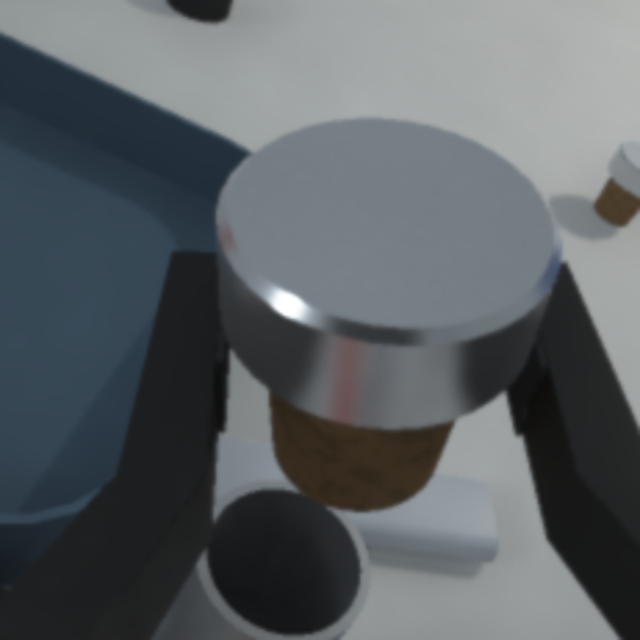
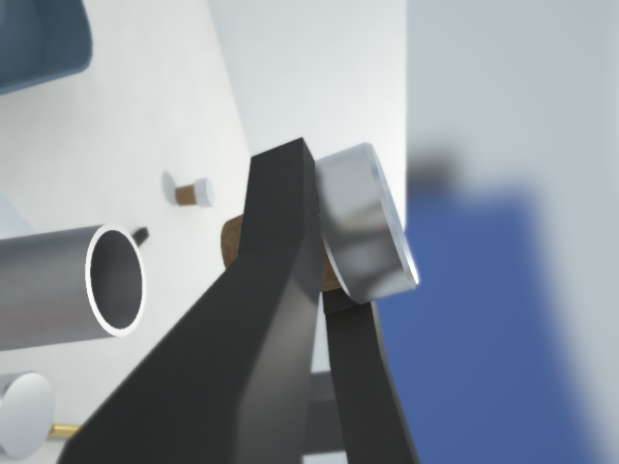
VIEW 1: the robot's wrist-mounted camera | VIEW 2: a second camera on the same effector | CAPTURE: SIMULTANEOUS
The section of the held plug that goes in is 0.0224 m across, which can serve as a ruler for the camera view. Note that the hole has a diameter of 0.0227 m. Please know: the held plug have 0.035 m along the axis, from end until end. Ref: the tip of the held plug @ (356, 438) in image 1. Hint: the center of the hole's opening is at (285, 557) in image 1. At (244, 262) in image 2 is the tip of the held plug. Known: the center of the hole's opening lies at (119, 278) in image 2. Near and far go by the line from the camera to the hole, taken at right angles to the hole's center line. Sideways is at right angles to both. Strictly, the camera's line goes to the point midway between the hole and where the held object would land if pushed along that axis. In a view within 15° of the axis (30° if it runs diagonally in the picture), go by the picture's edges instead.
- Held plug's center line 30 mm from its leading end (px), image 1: (385, 248)
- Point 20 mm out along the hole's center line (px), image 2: (204, 267)
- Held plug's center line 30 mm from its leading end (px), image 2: (373, 220)
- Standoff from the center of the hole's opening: 29.2 mm
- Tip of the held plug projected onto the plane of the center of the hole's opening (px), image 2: (119, 279)
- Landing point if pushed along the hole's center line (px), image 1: (286, 557)
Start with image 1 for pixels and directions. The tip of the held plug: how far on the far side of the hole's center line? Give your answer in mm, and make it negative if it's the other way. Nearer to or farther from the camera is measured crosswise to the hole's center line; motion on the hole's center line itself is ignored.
0.0
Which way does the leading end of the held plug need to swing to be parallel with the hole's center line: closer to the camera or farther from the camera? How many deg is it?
Closer, 7 degrees
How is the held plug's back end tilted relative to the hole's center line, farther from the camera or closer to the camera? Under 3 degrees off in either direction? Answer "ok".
Closer
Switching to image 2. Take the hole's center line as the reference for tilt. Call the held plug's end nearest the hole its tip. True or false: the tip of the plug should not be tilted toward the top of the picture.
False
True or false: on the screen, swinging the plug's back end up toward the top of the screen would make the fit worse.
True
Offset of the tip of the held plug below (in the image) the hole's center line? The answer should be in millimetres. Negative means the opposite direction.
0.0
